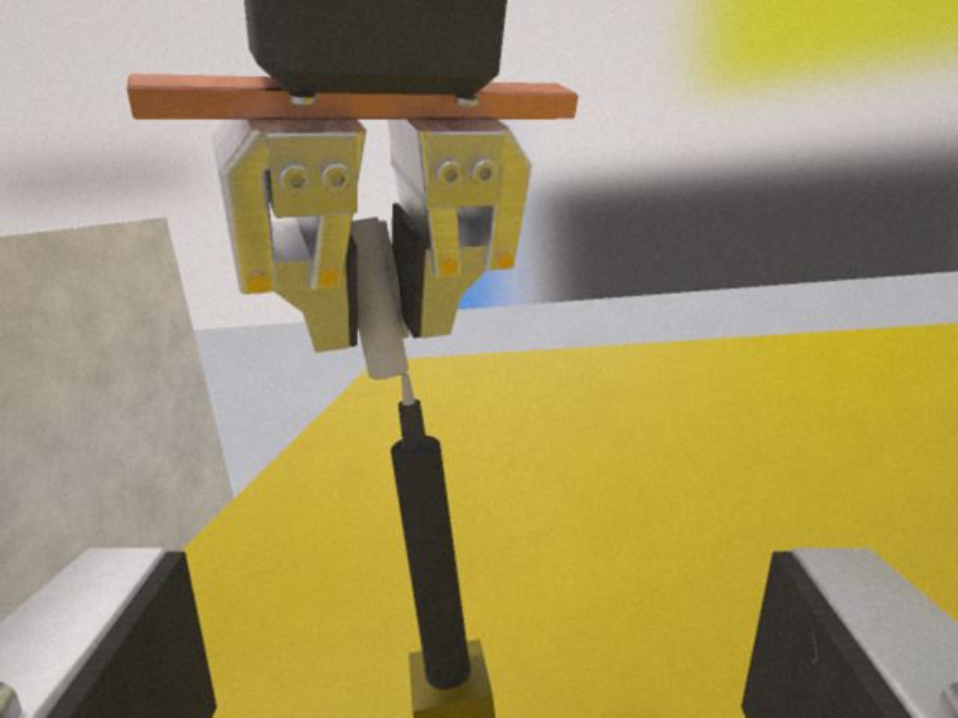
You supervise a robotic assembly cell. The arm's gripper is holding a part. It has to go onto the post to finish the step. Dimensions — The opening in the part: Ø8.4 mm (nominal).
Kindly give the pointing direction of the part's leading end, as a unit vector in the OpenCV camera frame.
[0.17, 0.96, 0.24]
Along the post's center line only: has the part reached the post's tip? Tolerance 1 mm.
yes
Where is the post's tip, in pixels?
[404, 374]
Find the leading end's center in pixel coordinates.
[389, 373]
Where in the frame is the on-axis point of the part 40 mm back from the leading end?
[357, 225]
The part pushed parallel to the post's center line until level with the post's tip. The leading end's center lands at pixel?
[389, 375]
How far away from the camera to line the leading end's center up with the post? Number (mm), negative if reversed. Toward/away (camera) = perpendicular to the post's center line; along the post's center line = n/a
-0.8
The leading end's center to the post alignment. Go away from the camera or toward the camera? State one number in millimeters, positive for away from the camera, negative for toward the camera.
-0.8
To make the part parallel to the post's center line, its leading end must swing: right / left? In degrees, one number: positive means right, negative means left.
-3.2
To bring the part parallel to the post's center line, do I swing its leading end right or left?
left
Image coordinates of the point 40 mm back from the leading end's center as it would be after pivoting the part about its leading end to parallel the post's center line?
[366, 224]
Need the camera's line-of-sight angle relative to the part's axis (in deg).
76.7°
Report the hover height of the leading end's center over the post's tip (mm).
0.5 mm
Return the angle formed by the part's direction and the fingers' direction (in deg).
26.1°
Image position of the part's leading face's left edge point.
[368, 377]
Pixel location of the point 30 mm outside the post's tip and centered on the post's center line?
[388, 264]
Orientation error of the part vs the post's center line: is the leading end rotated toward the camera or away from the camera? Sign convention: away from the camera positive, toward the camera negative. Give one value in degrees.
-2.9
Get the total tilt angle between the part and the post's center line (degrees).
4.3°
